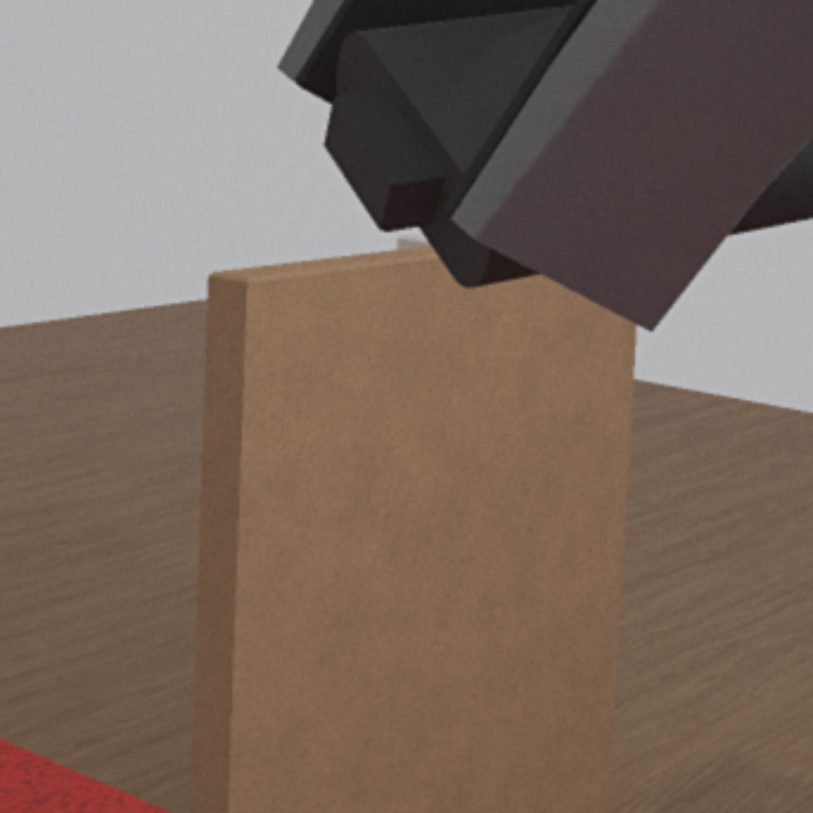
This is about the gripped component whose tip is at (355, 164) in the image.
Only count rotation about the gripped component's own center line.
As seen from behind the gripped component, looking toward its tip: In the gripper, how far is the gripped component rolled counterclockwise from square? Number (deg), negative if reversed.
17
